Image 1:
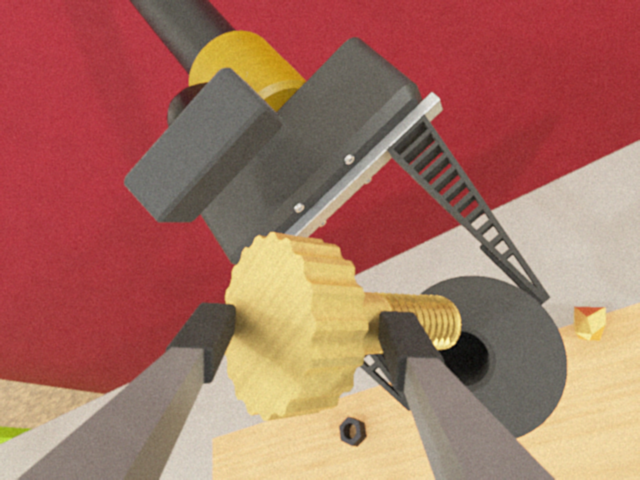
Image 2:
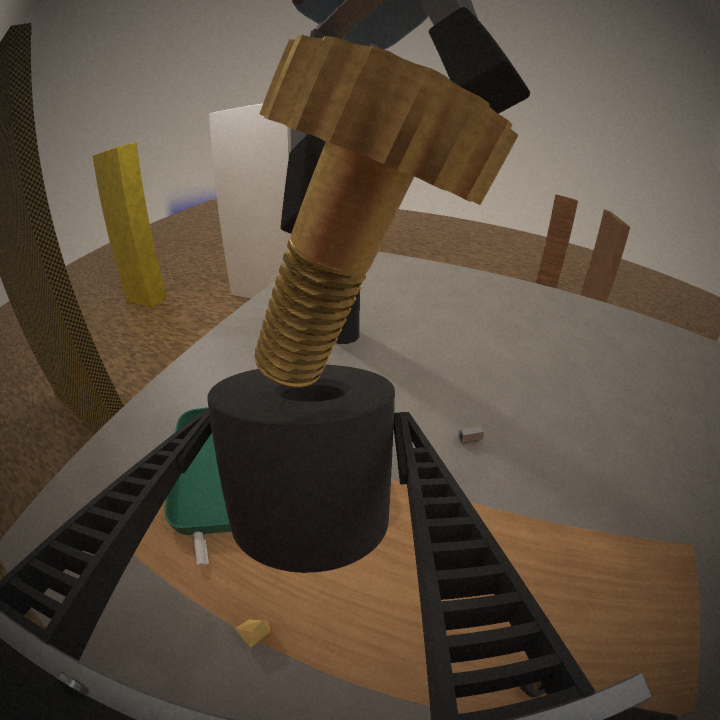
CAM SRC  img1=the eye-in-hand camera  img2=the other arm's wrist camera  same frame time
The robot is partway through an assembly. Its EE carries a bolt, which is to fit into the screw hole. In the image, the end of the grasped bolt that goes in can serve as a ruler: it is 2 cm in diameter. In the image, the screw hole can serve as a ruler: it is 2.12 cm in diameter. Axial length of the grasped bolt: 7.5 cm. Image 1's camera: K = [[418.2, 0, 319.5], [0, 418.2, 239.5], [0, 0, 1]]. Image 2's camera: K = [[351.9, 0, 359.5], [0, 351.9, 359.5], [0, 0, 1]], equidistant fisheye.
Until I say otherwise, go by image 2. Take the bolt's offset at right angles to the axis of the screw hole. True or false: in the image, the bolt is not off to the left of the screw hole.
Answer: False

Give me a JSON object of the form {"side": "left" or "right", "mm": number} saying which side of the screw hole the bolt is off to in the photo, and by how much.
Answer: {"side": "left", "mm": 7.2}

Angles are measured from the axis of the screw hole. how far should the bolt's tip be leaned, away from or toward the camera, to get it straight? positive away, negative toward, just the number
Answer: -28°

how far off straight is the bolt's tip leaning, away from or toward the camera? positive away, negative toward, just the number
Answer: +28°

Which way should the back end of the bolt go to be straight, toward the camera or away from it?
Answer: Away from the camera, by 28°.

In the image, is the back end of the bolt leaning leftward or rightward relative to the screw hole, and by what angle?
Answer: Rightward, 18°

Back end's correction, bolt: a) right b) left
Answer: b

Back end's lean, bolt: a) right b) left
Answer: a

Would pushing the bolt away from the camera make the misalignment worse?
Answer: No
